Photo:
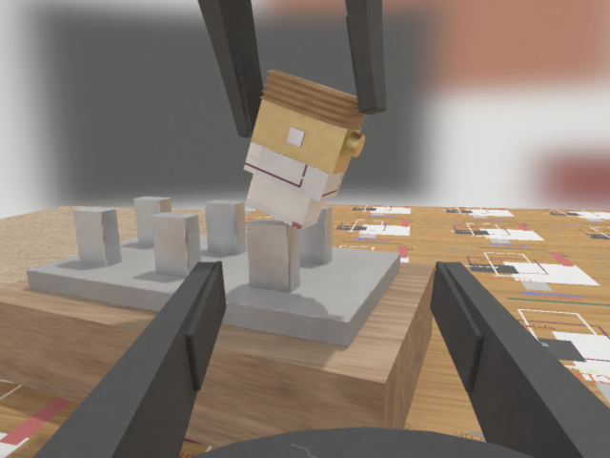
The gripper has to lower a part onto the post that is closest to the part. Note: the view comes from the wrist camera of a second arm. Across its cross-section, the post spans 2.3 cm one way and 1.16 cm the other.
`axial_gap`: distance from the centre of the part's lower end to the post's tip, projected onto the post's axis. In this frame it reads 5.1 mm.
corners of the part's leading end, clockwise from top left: [243, 204], [263, 198], [317, 222], [301, 230]
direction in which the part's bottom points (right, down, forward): [-0.30, 0.90, 0.32]
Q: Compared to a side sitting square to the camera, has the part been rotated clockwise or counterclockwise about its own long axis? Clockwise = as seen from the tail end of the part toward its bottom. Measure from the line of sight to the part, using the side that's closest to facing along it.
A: clockwise
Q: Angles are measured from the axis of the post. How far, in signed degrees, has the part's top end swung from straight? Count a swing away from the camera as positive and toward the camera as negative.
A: -9°
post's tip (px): [272, 221]
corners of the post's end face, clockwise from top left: [245, 222], [257, 218], [299, 221], [289, 226]
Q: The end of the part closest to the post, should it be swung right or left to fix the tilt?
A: It should be swung right.
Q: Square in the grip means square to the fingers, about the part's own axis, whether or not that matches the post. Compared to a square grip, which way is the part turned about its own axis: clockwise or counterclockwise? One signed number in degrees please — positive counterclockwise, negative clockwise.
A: 0
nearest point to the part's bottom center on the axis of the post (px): [272, 211]
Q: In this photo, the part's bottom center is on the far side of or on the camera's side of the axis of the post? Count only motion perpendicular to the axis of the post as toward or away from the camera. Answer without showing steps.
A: camera's side
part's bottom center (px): [281, 213]
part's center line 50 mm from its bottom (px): [315, 104]
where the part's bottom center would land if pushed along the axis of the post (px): [281, 224]
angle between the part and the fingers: 29 degrees
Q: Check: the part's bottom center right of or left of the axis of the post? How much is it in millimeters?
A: right, 4.2 mm
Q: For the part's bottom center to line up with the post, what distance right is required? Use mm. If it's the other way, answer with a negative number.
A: -4.2
